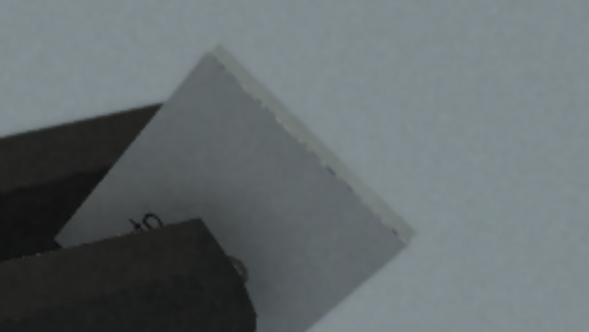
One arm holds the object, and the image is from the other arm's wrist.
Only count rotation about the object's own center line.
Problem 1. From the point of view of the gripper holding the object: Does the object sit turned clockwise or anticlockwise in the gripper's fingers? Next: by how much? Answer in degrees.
28° anticlockwise
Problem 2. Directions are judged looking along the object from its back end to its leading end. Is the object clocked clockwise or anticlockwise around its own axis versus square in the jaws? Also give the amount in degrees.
28° anticlockwise
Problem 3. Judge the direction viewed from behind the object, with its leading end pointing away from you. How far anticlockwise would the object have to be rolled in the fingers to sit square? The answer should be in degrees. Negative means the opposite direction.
-28
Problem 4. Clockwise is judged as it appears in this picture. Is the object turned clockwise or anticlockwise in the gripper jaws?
clockwise
